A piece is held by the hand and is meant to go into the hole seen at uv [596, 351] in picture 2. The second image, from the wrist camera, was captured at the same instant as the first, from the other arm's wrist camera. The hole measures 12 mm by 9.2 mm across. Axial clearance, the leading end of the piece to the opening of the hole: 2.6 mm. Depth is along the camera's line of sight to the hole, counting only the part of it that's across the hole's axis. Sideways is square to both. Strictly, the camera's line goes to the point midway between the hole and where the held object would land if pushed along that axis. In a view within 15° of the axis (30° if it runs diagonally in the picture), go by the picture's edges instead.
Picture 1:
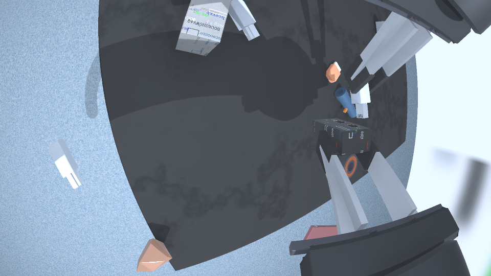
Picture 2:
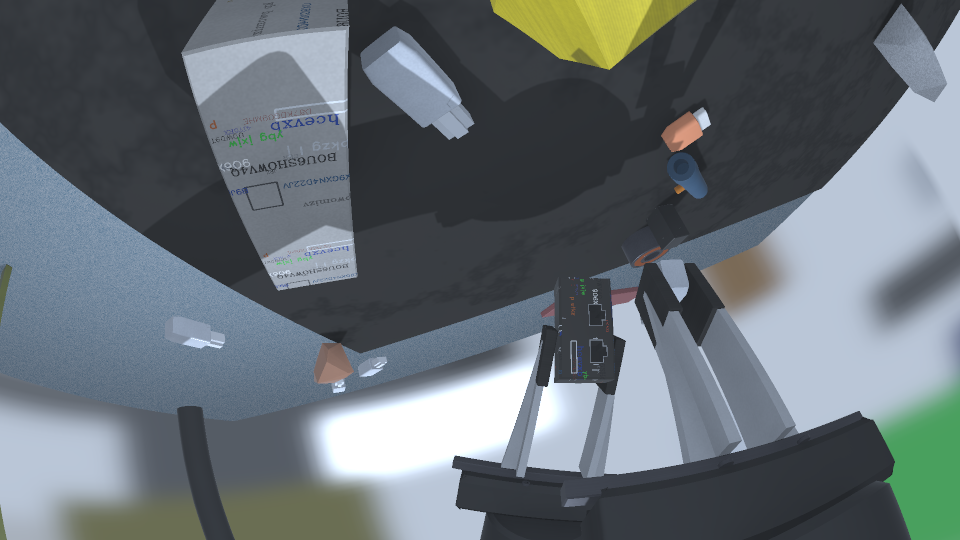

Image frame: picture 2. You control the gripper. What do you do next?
Swing the piece's rear end 3.2° right and 6.0° down in the image, pivoting on its tip. Twist it 3.1° clockwise, as seen from its rear end. Move the piece 30.0 mm left and 18.6 mm down in the image. Then push it straight in.
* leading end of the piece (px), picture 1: [362, 117]
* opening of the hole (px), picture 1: [352, 126]
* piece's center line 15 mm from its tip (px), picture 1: [361, 103]
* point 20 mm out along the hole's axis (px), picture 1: [352, 103]
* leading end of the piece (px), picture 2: [645, 314]
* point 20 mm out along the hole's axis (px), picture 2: [606, 343]
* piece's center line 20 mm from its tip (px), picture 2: [656, 299]
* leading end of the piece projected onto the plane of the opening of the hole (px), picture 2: [643, 316]
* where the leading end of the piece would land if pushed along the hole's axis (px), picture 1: [362, 120]
